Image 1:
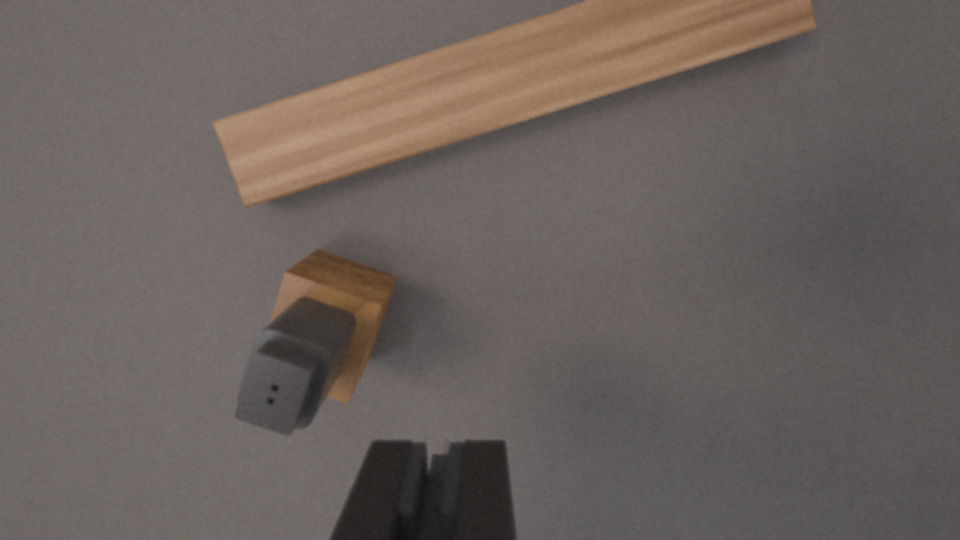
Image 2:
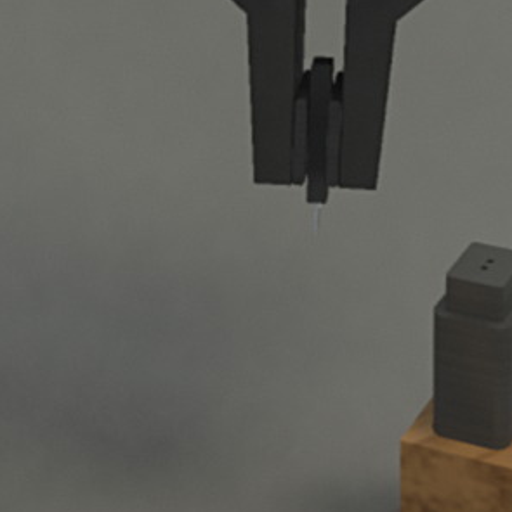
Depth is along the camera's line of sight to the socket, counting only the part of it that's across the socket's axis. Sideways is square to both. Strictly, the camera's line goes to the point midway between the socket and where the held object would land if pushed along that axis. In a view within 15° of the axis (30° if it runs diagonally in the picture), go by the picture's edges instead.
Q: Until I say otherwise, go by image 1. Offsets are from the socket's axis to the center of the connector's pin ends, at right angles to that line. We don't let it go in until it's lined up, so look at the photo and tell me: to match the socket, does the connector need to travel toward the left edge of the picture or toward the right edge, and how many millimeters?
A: Toward the left edge, 31 mm
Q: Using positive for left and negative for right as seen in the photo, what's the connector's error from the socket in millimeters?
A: -31 mm
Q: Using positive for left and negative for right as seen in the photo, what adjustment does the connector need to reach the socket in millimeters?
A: +31 mm
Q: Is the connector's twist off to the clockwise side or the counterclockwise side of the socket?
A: counterclockwise
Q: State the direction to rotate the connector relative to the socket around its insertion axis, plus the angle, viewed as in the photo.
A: clockwise, 21.5°
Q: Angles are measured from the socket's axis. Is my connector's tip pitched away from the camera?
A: No.
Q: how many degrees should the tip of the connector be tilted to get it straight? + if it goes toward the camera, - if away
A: -9.2°
